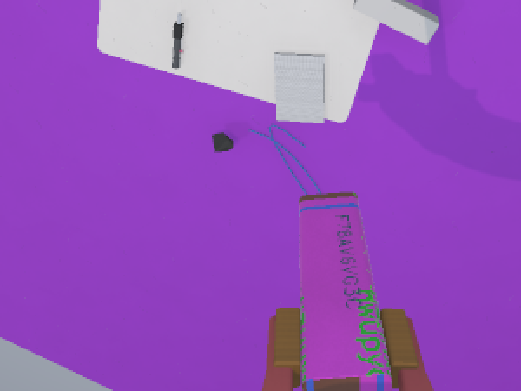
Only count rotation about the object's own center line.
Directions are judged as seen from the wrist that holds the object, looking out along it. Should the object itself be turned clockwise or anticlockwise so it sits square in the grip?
clockwise

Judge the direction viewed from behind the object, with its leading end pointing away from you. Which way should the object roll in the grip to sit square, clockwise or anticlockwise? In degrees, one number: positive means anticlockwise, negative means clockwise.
-5.8
